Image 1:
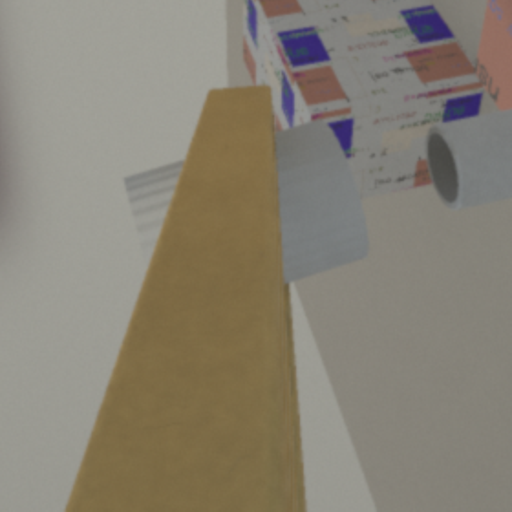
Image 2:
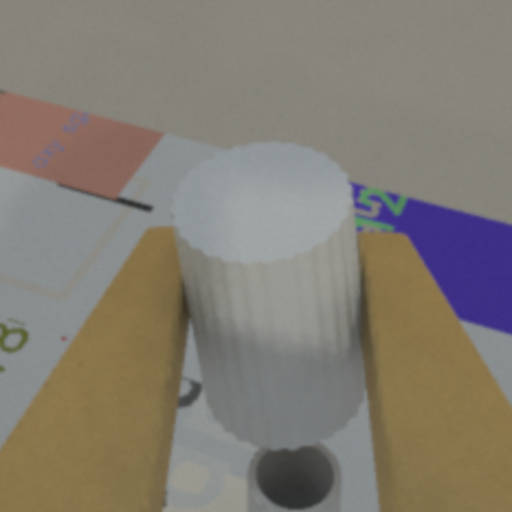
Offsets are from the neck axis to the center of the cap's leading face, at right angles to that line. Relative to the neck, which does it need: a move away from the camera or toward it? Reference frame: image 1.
toward

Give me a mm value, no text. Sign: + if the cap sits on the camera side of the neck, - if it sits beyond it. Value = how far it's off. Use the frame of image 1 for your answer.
-2.6

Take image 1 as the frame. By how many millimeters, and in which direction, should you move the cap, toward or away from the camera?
2.6 mm toward the camera

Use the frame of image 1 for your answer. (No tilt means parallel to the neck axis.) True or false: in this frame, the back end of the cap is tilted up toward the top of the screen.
False

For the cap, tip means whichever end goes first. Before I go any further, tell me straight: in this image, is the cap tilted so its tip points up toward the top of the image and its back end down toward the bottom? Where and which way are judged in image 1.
Yes

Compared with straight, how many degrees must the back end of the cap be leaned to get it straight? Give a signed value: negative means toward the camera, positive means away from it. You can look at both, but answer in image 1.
-4°
